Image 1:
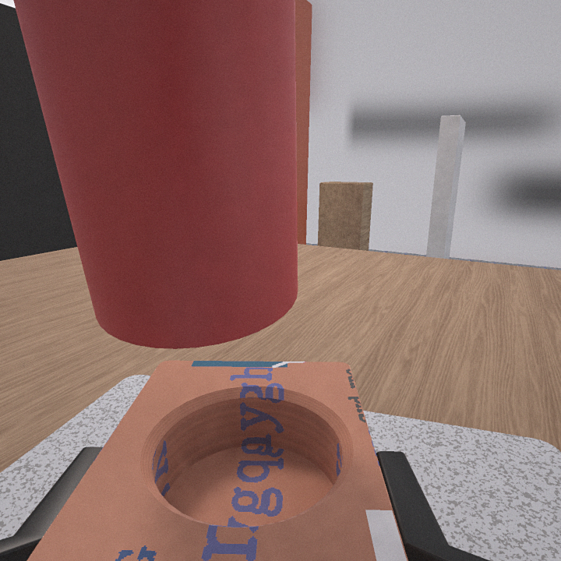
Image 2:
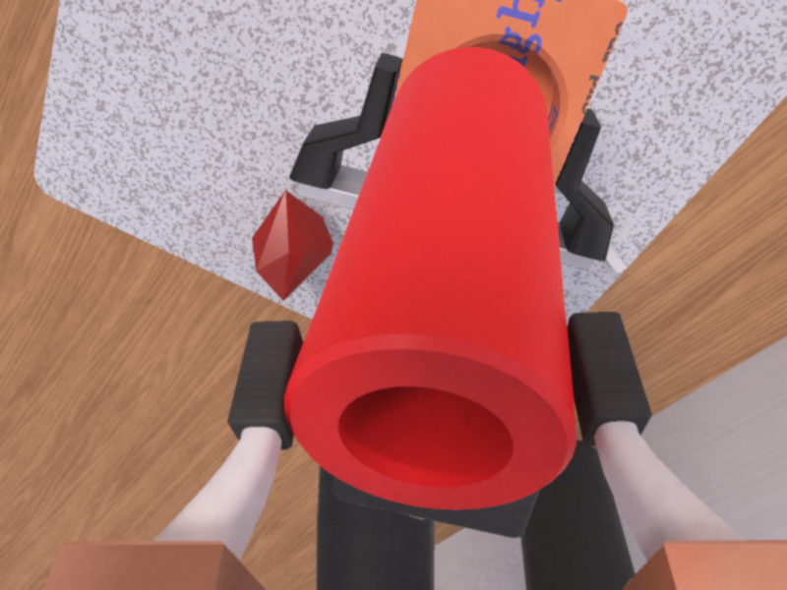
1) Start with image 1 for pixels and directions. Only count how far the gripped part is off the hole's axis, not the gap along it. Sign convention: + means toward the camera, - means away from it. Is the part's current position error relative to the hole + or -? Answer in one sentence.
The error is -.

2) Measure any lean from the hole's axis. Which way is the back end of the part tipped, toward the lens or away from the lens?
Toward the lens

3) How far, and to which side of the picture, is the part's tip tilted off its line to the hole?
3° to the right

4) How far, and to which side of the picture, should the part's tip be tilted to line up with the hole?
3° to the left

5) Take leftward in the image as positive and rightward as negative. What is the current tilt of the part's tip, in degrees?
-3°

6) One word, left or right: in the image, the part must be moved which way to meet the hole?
right

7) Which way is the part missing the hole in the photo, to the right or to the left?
It's missing it to the left.

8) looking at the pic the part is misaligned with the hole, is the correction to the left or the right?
to the right
